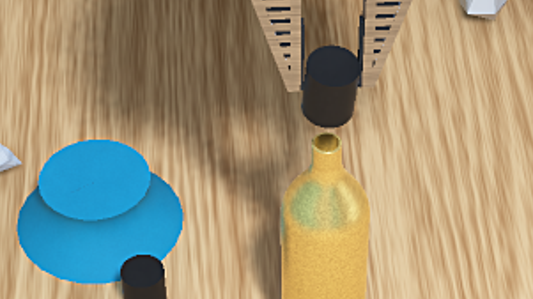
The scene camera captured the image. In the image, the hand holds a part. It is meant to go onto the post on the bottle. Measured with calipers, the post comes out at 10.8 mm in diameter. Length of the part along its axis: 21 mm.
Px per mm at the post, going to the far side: 2.0

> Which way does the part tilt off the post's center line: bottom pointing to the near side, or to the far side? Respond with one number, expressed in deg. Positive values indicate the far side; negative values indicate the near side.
6
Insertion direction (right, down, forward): [-0.04, 0.65, 0.76]
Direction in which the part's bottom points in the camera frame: [-0.12, 0.55, 0.82]
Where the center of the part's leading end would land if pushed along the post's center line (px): x=326, y=159
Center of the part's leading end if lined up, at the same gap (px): x=327, y=91
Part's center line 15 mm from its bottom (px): x=331, y=78
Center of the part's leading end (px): x=327, y=108
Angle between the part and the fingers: 8°
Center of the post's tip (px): x=326, y=142
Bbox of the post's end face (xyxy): [311, 131, 342, 153]

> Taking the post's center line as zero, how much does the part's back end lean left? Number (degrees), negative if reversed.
-5
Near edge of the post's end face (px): x=326, y=153
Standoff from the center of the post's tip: 2.45 cm

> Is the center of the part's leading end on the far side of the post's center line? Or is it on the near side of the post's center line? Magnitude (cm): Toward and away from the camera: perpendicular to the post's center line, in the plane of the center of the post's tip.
0.81 cm to the near side
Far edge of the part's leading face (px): x=328, y=87
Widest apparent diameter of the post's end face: 31 px
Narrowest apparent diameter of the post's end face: 22 px
